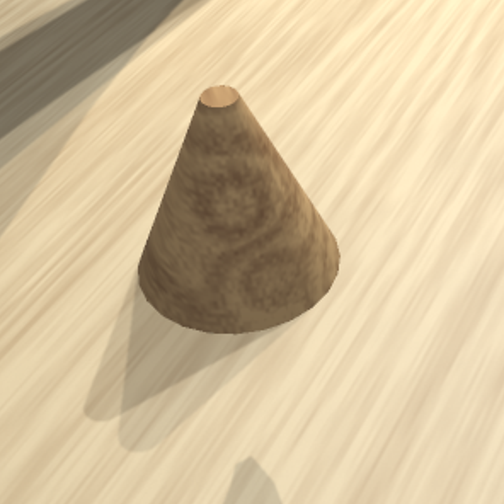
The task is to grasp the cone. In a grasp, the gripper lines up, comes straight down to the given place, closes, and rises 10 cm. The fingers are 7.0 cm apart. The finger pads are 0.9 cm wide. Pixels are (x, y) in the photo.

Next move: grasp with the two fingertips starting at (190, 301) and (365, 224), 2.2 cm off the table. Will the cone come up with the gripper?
No.
